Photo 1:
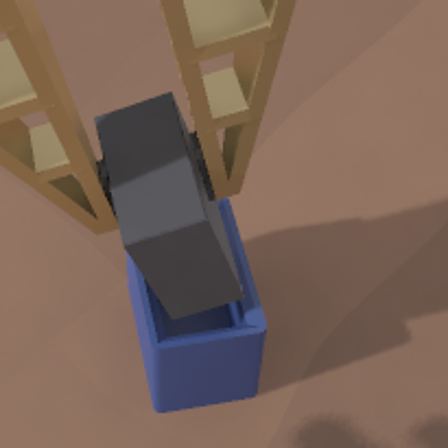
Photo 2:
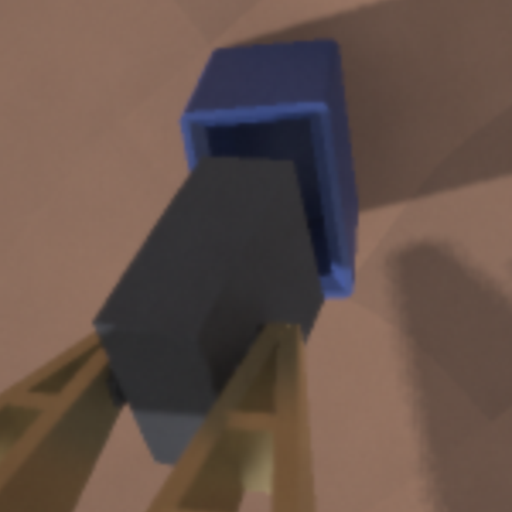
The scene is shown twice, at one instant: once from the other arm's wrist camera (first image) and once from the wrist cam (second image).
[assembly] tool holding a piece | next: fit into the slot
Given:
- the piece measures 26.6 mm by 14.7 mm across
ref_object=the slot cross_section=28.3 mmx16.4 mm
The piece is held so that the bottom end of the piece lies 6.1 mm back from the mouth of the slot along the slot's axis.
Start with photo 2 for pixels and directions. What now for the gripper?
Swing the piece's rear end 11° to the right and 13° nearer to the camera, pivoting on its leading end. Then slide it straight in.
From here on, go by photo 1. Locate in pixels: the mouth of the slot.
(192, 267)
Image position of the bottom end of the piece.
(192, 250)
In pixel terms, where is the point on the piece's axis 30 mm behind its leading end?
(157, 182)
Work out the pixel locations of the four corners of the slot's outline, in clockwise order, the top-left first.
(140, 219), (215, 207), (247, 319), (166, 332)
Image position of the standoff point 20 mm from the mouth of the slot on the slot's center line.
(193, 208)
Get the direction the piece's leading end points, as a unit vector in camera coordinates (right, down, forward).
[0.29, 0.46, 0.84]
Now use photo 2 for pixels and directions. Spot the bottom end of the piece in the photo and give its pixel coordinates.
(265, 229)
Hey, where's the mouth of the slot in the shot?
(268, 209)
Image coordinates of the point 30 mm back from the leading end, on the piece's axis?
(190, 370)
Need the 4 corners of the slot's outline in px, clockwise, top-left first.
(202, 131), (308, 123), (332, 281), (234, 288)
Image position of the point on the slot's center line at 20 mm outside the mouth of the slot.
(253, 279)
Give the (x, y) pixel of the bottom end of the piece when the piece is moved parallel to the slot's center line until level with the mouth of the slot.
(269, 209)
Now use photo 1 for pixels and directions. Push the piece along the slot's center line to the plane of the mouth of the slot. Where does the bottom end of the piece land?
(192, 267)
